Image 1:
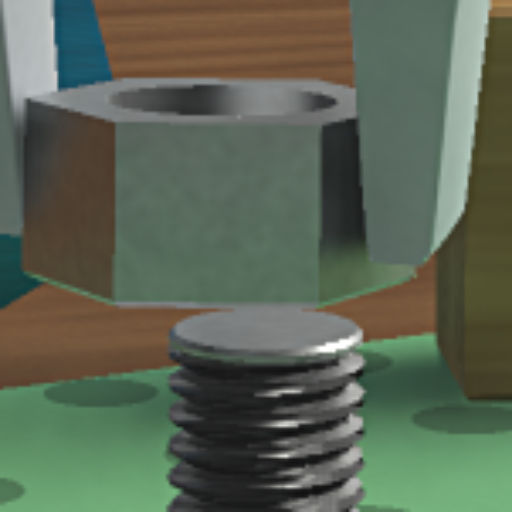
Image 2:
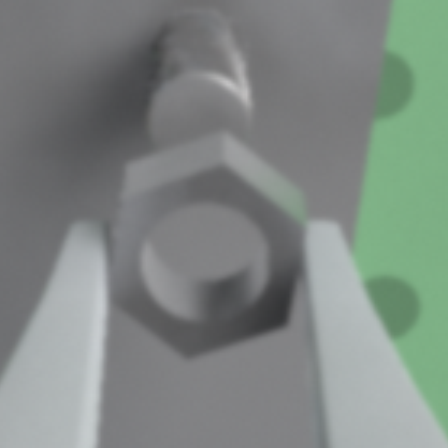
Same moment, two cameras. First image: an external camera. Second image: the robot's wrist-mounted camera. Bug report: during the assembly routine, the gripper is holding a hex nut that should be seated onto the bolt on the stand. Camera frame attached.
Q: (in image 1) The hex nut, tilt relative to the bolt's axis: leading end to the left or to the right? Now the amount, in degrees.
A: Left, 1°
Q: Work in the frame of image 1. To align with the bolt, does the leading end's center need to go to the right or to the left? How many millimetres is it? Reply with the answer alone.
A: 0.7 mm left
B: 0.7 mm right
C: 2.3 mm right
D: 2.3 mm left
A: C
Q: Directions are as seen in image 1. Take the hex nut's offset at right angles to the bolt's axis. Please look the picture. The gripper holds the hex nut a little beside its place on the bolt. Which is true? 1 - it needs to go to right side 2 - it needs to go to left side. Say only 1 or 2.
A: 1
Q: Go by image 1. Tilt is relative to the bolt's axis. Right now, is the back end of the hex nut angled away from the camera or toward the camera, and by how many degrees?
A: Away from the camera, 3 degrees
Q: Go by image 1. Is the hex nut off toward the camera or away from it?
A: toward
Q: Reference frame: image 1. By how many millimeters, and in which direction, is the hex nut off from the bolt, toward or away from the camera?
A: 7.8 mm toward the camera
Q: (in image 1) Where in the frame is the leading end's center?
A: (219, 278)
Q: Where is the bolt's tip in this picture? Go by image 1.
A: (266, 328)
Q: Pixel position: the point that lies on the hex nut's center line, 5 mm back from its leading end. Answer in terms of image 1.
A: (220, 174)
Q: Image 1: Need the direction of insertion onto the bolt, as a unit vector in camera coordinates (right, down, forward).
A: [-0.01, 0.98, 0.18]
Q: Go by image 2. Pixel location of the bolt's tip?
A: (198, 123)
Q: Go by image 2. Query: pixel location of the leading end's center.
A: (206, 224)
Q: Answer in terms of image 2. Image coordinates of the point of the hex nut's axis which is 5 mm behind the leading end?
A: (206, 246)
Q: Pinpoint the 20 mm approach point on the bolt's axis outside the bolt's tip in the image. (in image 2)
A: (197, 217)
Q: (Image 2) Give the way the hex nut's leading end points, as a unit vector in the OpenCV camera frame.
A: [0.00, -0.23, 0.97]
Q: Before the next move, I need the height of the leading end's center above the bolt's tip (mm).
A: 4.3 mm
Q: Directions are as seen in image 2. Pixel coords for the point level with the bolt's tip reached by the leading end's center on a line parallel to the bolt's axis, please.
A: (206, 204)
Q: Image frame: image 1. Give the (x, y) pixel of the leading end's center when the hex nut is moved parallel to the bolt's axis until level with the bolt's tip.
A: (219, 367)
